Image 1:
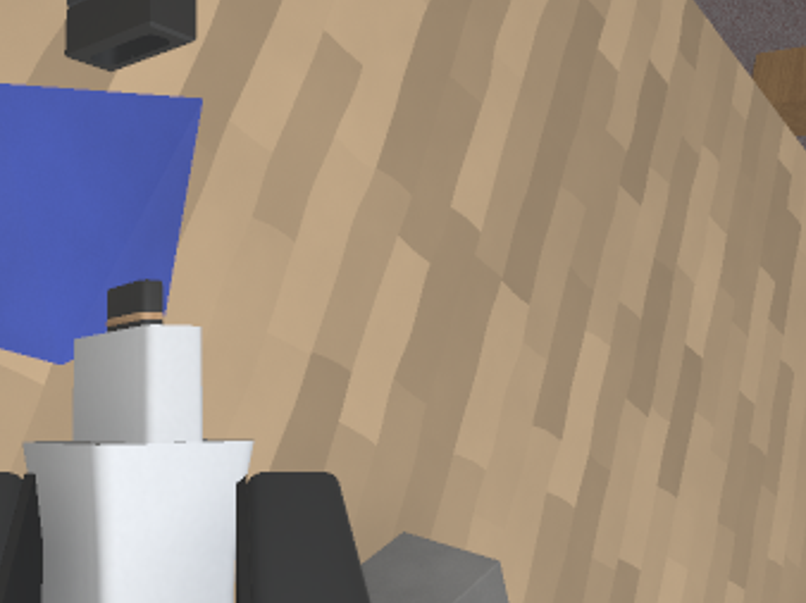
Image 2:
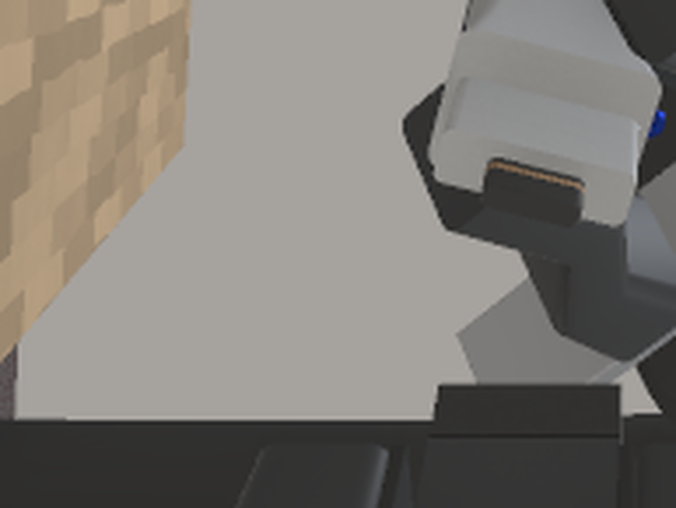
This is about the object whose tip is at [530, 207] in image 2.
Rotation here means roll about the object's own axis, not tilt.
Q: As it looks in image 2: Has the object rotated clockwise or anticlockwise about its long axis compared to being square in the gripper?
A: anticlockwise

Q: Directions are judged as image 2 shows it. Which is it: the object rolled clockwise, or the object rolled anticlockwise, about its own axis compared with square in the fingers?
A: anticlockwise

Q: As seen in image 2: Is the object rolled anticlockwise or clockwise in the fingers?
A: anticlockwise

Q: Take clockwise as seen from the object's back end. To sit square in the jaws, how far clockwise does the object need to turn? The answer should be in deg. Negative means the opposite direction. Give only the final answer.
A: -31
